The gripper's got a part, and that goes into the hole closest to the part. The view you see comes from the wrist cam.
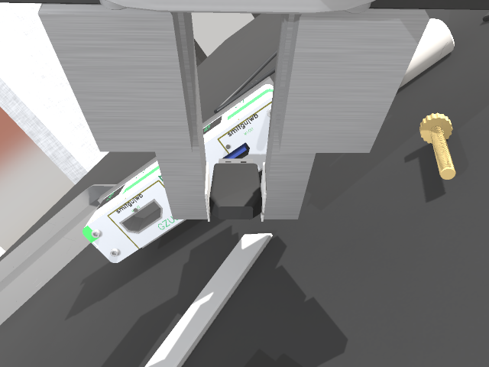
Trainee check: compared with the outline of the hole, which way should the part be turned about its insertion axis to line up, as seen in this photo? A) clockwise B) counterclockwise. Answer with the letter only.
B
